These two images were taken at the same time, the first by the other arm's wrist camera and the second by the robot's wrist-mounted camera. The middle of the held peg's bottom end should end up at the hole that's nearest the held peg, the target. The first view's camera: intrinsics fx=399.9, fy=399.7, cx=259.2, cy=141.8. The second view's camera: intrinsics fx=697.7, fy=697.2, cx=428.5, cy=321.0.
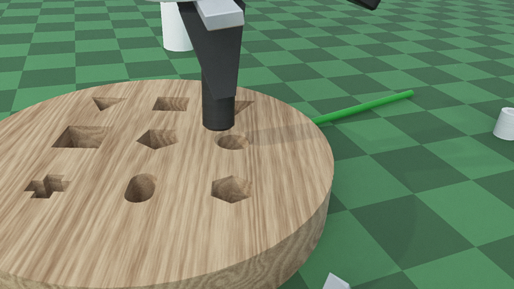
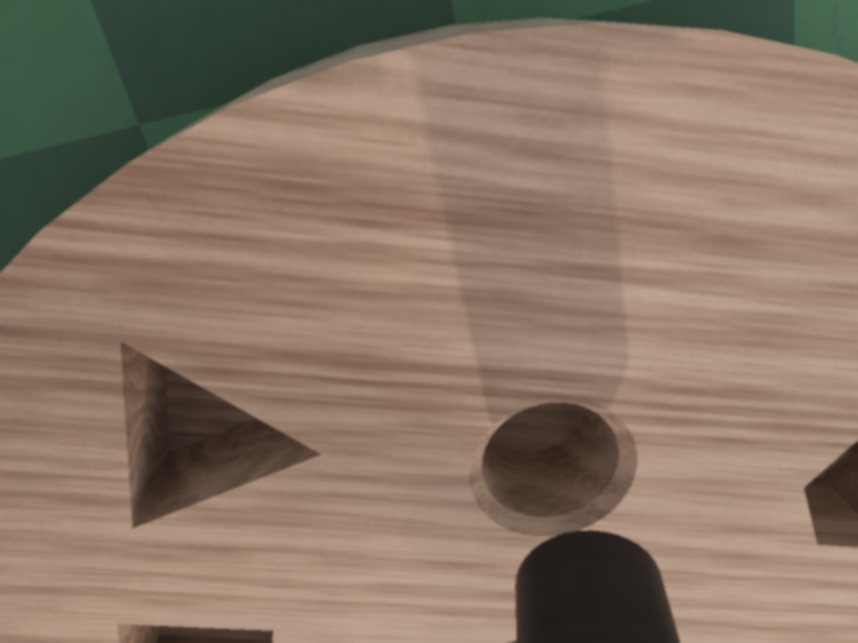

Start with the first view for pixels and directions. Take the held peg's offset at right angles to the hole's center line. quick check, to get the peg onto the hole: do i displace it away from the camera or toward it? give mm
away from the camera, 3.7 mm
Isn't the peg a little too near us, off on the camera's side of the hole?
Yes
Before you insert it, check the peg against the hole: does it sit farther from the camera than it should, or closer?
Closer
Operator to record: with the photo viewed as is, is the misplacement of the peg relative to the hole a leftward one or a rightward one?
Leftward
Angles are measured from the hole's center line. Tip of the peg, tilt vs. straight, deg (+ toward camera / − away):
9°
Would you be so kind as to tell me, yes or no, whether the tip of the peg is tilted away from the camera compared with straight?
No
